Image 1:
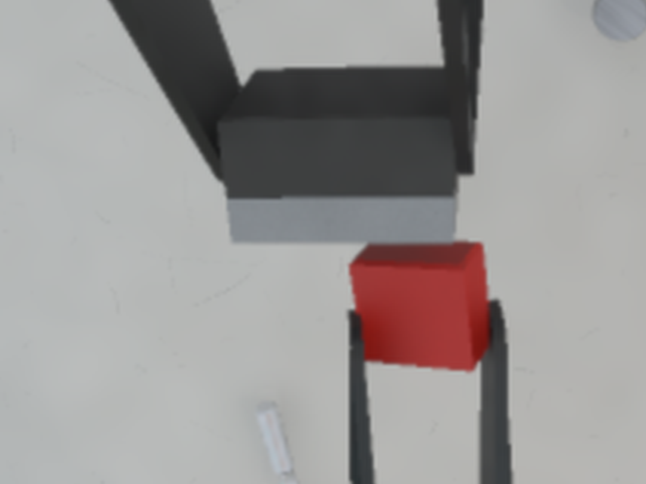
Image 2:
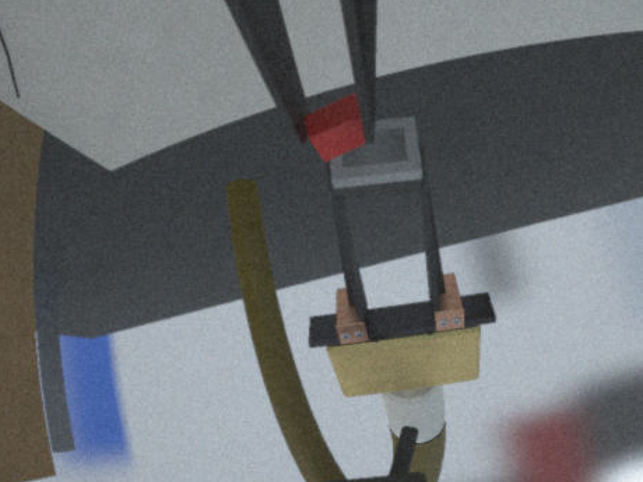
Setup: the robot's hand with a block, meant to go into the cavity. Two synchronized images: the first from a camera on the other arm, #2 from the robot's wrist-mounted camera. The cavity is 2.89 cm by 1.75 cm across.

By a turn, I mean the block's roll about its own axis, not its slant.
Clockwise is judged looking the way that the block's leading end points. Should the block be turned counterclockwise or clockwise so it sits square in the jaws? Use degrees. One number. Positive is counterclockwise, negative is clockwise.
-26
